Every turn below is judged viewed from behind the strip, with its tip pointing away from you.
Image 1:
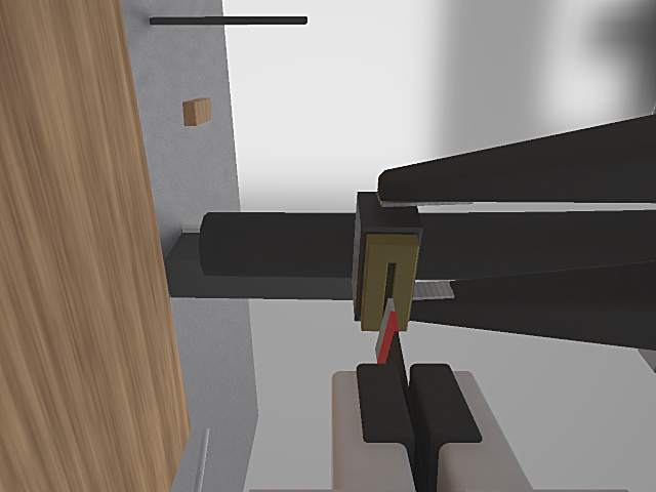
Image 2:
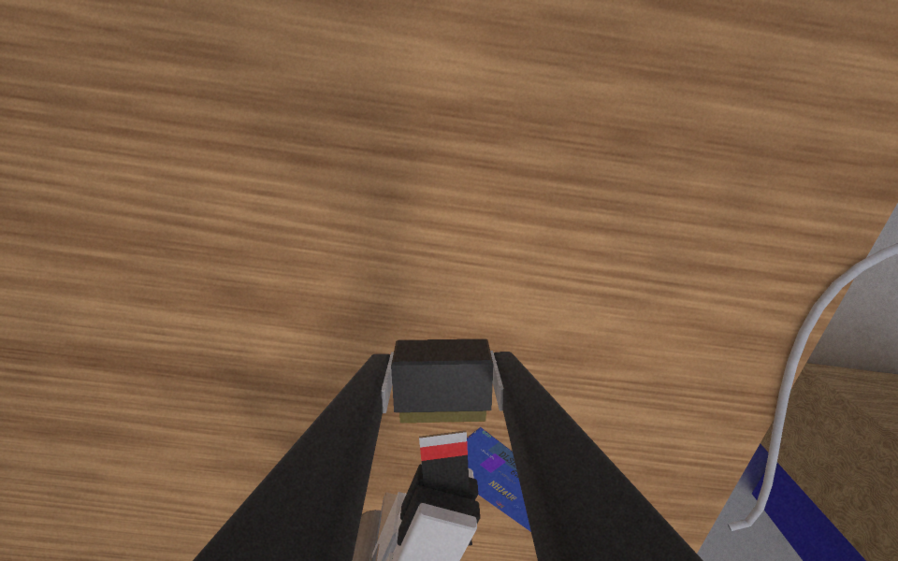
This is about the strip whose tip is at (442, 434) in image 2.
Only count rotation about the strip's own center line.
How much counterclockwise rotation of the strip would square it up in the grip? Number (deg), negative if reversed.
6.9
